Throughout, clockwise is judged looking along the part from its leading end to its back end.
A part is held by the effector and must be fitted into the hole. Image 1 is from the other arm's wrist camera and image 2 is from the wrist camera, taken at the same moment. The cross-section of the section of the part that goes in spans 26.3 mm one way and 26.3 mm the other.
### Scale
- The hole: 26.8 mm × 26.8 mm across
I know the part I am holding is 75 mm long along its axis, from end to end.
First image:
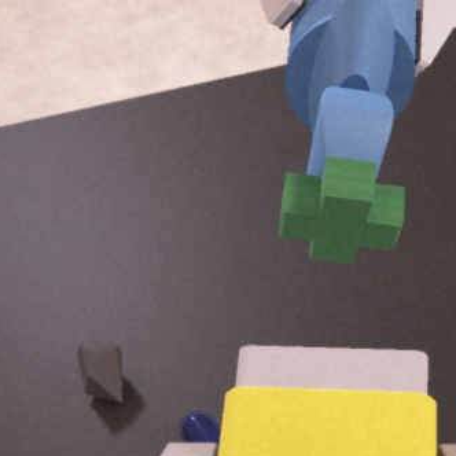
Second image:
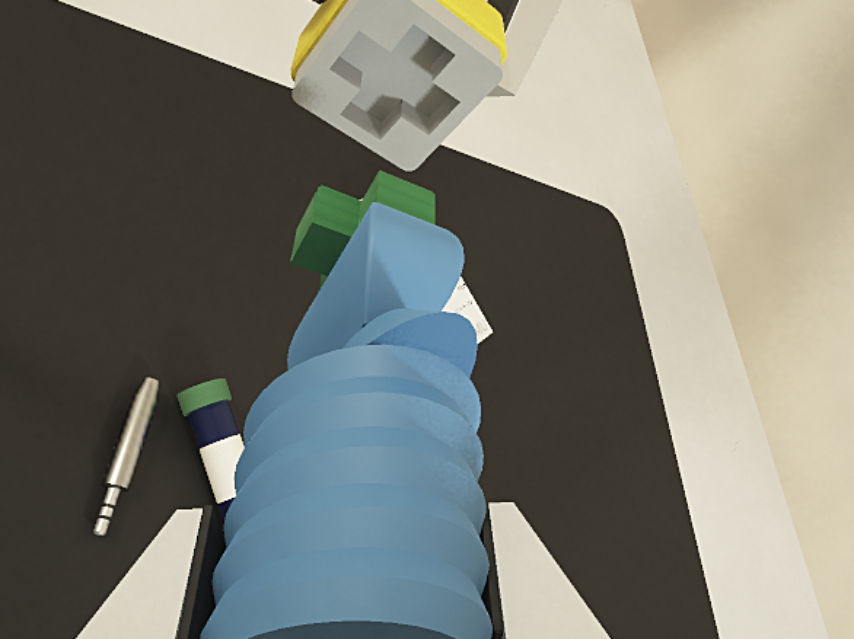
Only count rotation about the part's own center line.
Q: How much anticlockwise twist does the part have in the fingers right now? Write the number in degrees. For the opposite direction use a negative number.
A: 25.6

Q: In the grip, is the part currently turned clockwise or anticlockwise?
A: Anticlockwise
